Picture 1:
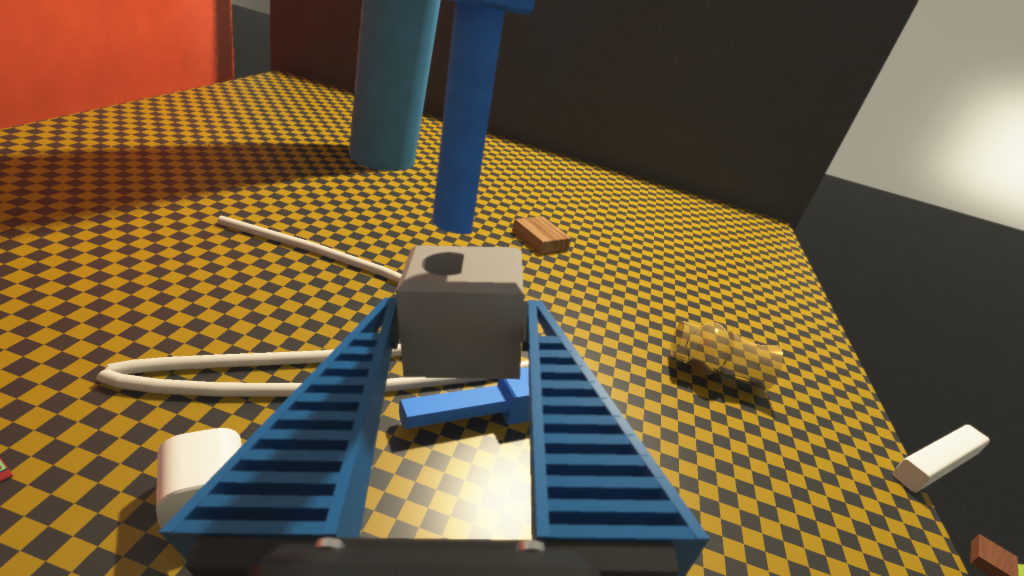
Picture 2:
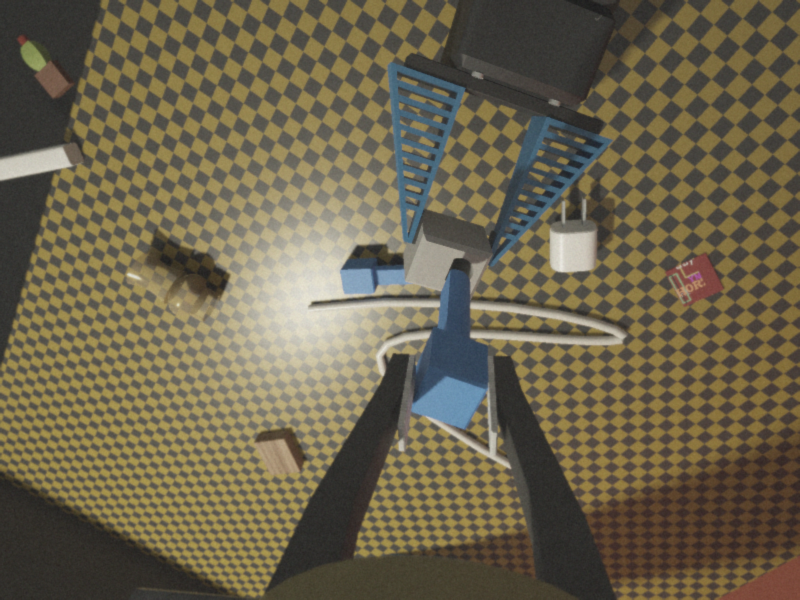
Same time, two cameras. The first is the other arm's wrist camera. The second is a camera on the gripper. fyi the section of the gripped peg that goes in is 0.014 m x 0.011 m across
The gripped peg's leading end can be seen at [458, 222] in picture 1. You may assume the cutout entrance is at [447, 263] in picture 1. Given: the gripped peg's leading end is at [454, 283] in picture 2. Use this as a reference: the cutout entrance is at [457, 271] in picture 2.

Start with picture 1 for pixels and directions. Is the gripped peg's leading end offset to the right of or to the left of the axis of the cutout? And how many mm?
right, 3.3 mm
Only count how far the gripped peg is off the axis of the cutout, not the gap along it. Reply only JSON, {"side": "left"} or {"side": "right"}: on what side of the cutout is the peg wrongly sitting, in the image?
{"side": "right"}
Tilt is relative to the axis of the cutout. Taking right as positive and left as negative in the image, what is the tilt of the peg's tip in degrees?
-8°
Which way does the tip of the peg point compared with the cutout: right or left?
Left
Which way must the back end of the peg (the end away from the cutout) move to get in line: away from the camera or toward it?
Away from the camera
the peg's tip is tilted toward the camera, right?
no
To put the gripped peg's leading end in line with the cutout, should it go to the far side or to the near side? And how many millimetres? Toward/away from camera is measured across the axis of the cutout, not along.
far side, 0.6 mm
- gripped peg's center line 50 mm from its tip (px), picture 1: [485, 21]
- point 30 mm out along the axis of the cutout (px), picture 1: [443, 158]
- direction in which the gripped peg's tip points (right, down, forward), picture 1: [-0.17, 0.85, 0.50]
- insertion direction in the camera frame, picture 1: [-0.02, 0.87, 0.49]
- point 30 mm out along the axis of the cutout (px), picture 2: [465, 308]
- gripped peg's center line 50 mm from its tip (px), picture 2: [450, 350]
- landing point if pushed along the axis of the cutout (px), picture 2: [451, 269]
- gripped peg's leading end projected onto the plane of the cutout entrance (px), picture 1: [459, 264]
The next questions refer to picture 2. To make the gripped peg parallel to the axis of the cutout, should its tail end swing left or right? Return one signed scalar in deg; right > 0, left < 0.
+7
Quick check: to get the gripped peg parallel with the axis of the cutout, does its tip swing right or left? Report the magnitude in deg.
left, 7°
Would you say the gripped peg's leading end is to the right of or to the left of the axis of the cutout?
left
